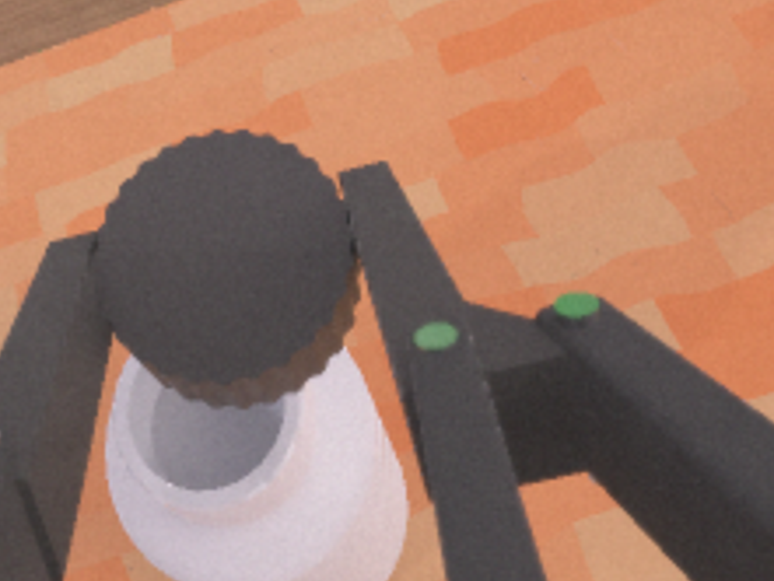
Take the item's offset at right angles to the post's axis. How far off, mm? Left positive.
-11.9 mm

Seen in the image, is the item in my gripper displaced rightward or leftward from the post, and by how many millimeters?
Rightward, 11.9 mm

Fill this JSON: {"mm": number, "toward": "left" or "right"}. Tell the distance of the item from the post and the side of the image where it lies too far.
{"mm": 11.9, "toward": "right"}

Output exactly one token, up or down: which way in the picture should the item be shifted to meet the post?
down
